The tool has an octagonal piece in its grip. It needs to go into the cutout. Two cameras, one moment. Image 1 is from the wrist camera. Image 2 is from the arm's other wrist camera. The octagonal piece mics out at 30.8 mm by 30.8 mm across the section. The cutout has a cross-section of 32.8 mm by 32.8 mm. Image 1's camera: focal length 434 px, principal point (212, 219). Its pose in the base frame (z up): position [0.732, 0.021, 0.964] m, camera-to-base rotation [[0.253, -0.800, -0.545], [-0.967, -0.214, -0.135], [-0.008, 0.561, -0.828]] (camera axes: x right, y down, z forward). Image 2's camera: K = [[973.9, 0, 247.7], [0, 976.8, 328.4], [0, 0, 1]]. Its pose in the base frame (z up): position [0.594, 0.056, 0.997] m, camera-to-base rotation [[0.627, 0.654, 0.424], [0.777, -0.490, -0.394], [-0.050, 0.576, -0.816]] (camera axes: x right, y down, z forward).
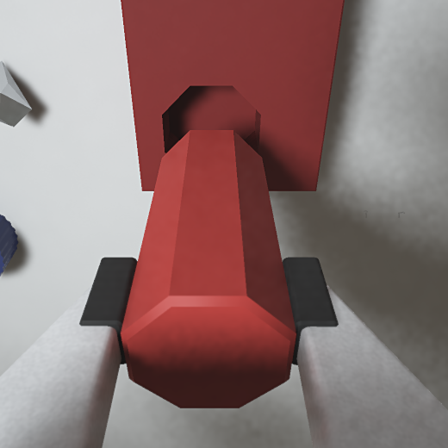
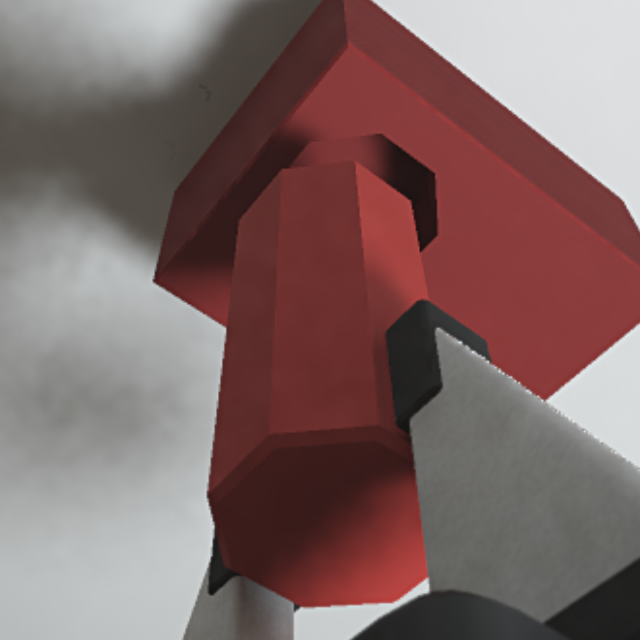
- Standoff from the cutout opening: 16 mm
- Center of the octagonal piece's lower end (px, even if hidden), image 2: (327, 238)
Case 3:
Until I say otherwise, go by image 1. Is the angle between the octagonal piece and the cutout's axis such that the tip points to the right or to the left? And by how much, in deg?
0 degrees
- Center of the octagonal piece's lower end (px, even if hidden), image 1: (212, 174)
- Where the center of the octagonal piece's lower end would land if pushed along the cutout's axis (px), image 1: (212, 151)
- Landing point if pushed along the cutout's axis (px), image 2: (326, 196)
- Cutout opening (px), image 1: (211, 133)
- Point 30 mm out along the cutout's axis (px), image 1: (210, 176)
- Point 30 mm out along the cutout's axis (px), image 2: (359, 297)
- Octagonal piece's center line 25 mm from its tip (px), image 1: (211, 218)
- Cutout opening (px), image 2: (353, 214)
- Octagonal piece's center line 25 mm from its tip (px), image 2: (330, 315)
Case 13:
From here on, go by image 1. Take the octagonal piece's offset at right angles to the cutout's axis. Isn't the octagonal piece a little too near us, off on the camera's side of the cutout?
No
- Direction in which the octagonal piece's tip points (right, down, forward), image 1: [0.01, -0.56, 0.83]
